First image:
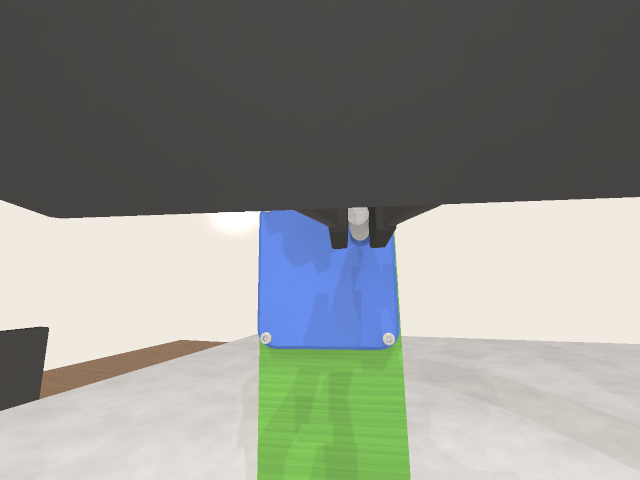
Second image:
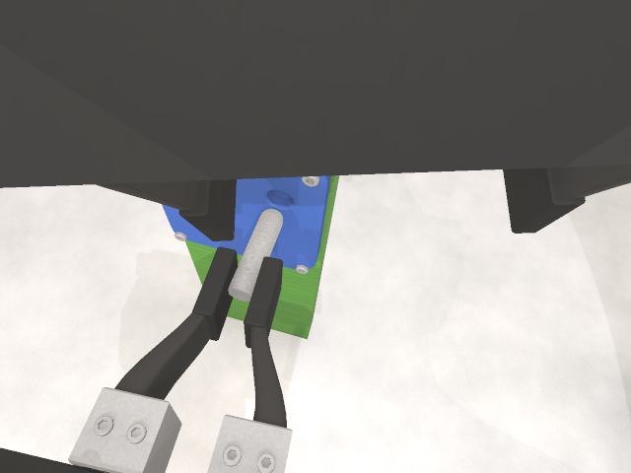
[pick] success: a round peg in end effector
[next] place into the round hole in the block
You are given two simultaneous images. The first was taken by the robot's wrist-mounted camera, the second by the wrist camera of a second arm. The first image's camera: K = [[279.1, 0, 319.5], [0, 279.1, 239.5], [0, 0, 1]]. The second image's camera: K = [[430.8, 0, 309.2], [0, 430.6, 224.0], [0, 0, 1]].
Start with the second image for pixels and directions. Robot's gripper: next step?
It's lined up and straight, so slide it straight in.
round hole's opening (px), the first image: [360, 235]
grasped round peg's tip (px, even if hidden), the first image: [360, 233]
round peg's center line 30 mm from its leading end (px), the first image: [357, 216]
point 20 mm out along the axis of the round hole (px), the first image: [360, 227]
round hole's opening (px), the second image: [279, 200]
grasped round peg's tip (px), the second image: [275, 211]
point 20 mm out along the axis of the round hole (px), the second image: [262, 246]
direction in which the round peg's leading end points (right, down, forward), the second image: [0.28, -0.79, 0.54]
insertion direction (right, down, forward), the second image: [0.26, -0.81, 0.52]
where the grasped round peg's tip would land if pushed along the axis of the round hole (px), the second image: [279, 200]
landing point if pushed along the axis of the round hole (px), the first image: [360, 235]
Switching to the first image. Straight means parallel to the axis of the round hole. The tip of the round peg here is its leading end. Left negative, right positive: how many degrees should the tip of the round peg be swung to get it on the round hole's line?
-2°
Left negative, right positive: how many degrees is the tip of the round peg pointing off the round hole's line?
2°
